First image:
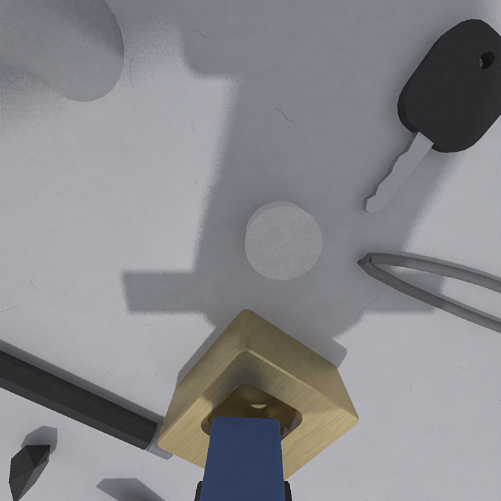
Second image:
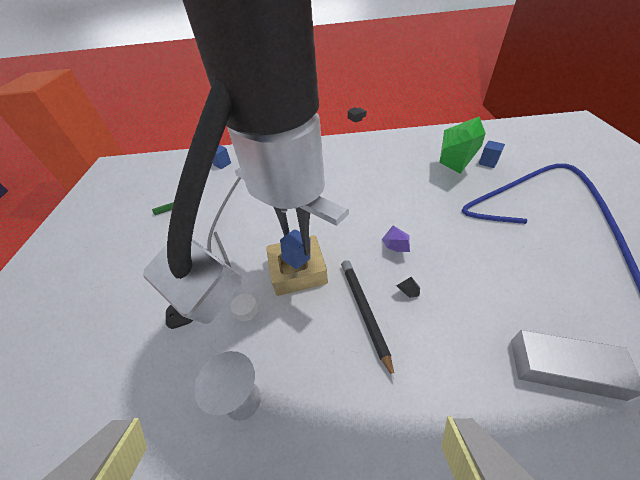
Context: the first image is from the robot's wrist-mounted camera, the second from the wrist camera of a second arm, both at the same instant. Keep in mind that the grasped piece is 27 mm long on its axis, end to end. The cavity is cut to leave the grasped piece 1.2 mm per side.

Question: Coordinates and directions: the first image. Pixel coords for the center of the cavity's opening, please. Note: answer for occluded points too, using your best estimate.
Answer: [251, 422]
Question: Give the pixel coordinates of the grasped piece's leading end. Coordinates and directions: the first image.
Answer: [246, 435]
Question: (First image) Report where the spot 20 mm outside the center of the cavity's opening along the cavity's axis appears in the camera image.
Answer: [251, 499]
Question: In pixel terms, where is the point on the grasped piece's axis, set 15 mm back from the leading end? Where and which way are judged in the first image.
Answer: [243, 495]
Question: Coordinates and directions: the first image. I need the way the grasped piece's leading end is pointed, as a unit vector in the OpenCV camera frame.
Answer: [0.03, -0.42, 0.90]
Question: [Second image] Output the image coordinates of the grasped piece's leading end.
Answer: [296, 258]
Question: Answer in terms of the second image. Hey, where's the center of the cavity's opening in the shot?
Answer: [292, 261]
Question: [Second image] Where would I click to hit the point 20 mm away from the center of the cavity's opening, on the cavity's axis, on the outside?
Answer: [289, 248]
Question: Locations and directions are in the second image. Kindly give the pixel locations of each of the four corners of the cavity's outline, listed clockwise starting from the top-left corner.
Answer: [279, 255], [302, 250], [306, 267], [282, 273]
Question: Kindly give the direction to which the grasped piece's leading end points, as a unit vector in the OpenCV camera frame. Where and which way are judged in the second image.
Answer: [-0.02, 0.73, 0.68]
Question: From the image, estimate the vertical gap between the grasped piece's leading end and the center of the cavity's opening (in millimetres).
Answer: 1.6 mm
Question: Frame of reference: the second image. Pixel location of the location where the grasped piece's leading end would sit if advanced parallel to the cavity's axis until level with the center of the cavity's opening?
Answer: [296, 259]
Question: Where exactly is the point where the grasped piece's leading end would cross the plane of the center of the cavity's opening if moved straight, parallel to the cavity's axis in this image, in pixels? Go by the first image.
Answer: [246, 430]
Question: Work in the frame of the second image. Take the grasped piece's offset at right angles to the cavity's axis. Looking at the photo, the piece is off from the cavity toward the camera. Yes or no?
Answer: No
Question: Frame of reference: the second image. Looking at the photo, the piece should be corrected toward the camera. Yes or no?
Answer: Yes
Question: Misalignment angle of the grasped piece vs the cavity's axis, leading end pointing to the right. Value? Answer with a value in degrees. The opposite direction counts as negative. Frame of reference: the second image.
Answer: -6
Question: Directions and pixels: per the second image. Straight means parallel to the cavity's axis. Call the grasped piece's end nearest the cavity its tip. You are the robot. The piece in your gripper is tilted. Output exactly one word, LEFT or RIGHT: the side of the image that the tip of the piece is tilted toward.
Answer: LEFT
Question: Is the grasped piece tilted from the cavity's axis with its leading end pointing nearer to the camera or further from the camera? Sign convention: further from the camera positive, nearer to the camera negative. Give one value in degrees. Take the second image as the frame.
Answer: -2
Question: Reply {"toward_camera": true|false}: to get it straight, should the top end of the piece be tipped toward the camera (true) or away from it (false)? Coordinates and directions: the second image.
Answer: {"toward_camera": true}
